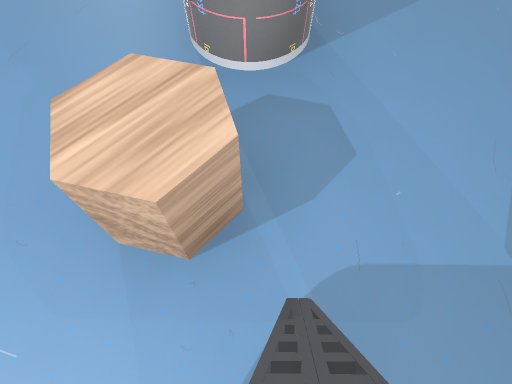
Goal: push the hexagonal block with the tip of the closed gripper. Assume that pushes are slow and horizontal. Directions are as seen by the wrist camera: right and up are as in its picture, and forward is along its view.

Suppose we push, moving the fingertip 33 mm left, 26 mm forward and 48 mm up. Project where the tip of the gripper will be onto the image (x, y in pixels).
(199, 150)

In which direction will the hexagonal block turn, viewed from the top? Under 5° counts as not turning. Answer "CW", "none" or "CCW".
CCW
